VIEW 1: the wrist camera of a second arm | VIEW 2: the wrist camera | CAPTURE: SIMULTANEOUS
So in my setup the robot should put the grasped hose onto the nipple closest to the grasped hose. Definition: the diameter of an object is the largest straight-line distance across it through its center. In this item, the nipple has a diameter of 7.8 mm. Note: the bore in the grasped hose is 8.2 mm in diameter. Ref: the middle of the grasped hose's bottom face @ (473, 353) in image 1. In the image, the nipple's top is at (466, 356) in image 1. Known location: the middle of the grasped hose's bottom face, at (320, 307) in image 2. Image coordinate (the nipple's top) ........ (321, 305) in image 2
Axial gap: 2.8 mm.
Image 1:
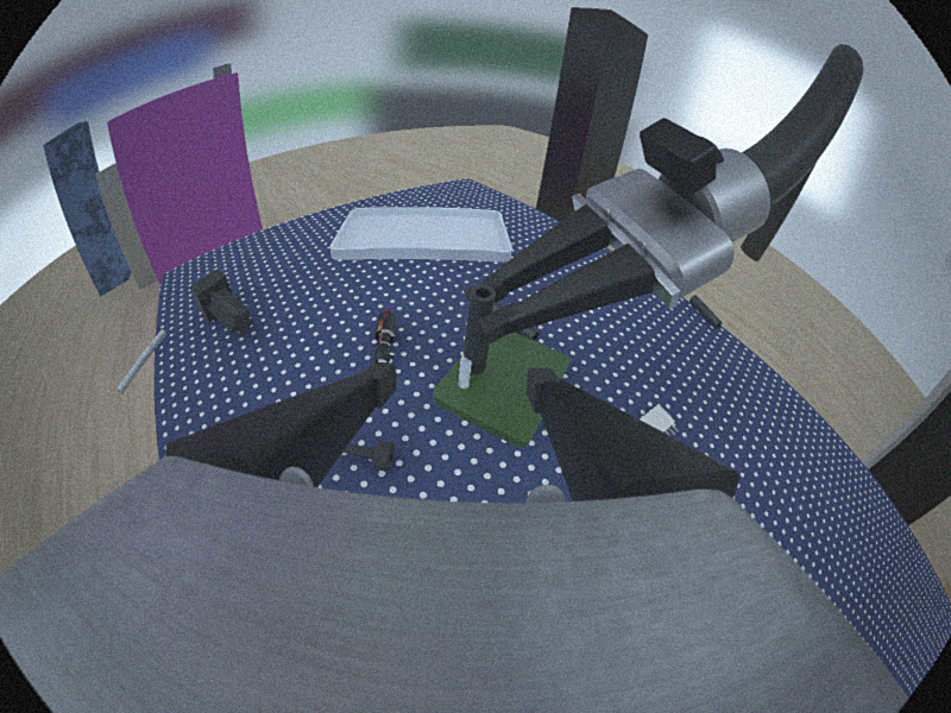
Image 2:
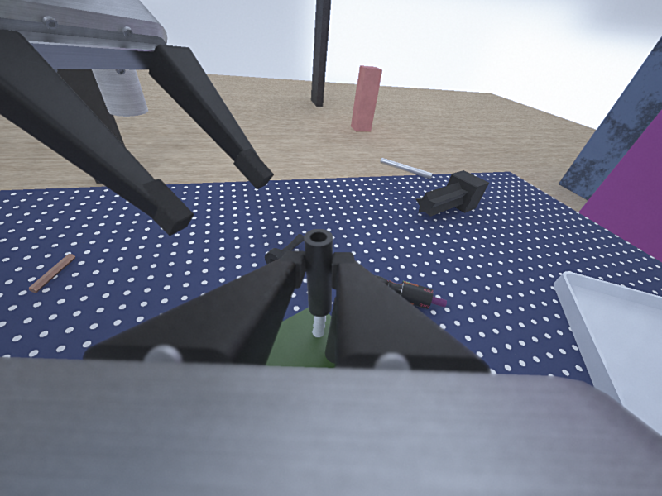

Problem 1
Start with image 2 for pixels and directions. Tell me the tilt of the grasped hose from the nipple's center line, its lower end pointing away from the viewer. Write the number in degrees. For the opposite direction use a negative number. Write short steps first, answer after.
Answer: If it were straight, the grasped hose would be seen about 38° from end-on
It's seen about 39° from end-on
Its back end leans 39 - 38 = 1° away from the viewer, so its lower end points toward the viewer
Answer: -1

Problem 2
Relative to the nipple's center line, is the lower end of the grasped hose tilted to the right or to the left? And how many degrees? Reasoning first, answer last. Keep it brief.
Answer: Lower end at (320, 307)
50 mm back along its center line: (318, 239)
If it were straight, that would be at (328, 241)
The difference has a component of 10.5 px to the left
At about 2.15 px/mm, that's 10.5 / 2.15 = 4.9 mm
Its back end leans asin(4.9 / 50) = 6° that way, so its lower end points to the right
Answer: right, 6°

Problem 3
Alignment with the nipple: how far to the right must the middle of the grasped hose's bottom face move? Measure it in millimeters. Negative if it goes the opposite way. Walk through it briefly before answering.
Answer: Lower end at (320, 307), nipple at (321, 305)
Gap along the axis ≈ 2.8 mm
Pushed straight on, it lands at (319, 310)
Its miss has a component of 1.4 px to the left
Scale that way ≈ 1.69 px/mm
Offset = 1.4 / 1.69 = 0.8 mm
Answer: +0.8

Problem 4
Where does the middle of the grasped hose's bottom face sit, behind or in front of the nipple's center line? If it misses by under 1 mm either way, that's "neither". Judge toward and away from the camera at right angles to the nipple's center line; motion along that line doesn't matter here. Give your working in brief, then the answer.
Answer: Image 2: lower end at (320, 307), nipple at (321, 305)
Image 1: lower end at (473, 353), nipple at (466, 356)
Let g be the gap along the axis, d the offset away from image 2's camera, and s the offset to the right in image 2
s ≈ -0.8 mm
In image 2 it looks -1.5 mm out along the axis: 0.62 g + 0.79 d = -1.5
In image 1 it looks 2.5 mm out along the axis: 0.69 g - 0.26 d + 0.67 s = 2.5
Solving: g = 2.8 mm, d = -4.1 mm
Answer: in front
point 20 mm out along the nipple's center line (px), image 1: (468, 333)
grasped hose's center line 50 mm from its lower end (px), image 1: (482, 294)
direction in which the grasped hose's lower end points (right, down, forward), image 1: [-0.10, 0.60, 0.79]
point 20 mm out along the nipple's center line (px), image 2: (324, 282)
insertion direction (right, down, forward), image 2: [-0.11, 0.76, 0.64]
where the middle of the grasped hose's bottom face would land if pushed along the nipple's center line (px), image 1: (473, 356)

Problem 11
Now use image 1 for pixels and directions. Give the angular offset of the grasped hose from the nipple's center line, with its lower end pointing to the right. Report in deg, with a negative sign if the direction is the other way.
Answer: -1
